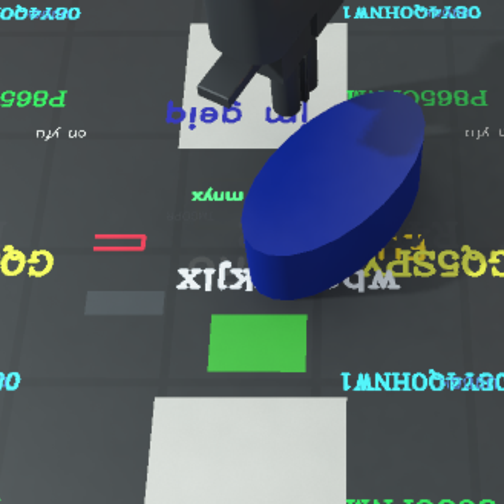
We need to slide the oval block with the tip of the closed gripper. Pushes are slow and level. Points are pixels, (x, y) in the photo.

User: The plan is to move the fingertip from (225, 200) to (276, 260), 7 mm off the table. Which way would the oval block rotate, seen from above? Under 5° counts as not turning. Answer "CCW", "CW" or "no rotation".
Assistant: CCW
